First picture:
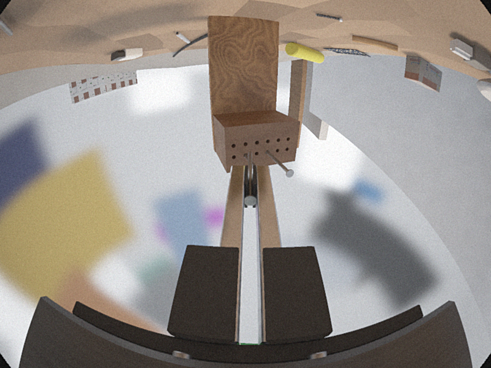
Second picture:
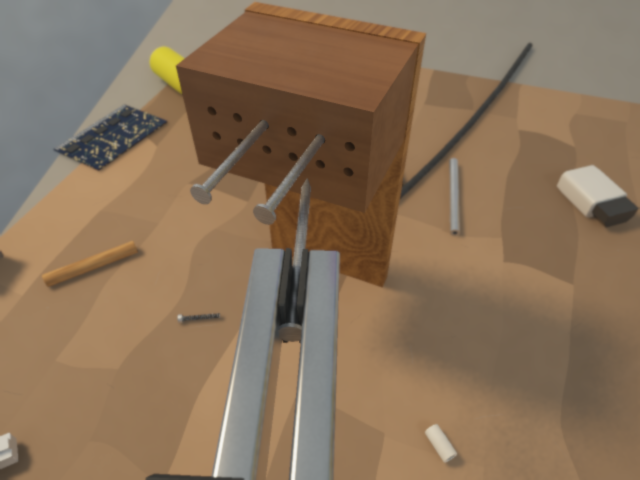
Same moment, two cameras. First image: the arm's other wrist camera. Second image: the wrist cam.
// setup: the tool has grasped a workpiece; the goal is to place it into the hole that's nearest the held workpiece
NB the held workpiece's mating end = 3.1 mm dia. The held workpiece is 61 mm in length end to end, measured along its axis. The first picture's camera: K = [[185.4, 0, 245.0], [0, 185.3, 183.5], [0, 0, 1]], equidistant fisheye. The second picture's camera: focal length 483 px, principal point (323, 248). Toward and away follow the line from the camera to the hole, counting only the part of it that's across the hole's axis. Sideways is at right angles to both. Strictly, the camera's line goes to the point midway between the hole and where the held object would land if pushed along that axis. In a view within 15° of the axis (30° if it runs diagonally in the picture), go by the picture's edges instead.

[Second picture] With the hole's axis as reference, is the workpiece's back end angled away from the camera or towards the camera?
Towards

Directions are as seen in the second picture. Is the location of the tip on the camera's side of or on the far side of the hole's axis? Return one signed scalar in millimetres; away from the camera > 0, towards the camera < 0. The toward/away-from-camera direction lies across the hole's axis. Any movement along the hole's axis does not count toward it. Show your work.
The second picture: tip at (307, 178), hole at (320, 164)
The first picture: tip at (250, 151), hole at (245, 144)
Let g be the gap along the axis, d the offset away from the second picture's camera, and s the offset to the right in the second picture
s ≈ -0.8 mm
In the second picture it looks 6.5 mm out along the axis: 0.69 g + 0.72 d = 6.5
In the first picture it looks -1.1 mm across the axis (right is positive): 0.92 d - 0.4 s = -1.1
Solving: g = 11.0 mm, d = -1.5 mm
Final answer: -1.5

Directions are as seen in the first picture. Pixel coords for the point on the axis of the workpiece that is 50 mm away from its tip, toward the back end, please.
(250, 188)

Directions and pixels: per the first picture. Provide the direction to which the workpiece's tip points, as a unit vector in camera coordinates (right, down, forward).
[0.02, -0.58, 0.81]

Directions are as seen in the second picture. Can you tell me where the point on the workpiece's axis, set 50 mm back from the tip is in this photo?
(294, 298)

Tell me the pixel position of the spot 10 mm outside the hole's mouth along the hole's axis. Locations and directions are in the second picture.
(308, 181)

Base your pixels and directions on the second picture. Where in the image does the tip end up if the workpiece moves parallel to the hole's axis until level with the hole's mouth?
(320, 160)

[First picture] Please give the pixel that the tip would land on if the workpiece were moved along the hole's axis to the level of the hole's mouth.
(245, 146)

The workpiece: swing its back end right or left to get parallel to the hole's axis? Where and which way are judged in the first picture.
Right

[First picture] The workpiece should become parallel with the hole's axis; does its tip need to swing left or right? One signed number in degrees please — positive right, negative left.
-21

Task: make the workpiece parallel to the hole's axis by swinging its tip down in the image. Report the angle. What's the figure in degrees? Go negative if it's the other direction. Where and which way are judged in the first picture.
1

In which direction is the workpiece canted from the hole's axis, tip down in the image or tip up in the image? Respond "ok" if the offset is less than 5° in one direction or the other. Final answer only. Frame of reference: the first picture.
ok
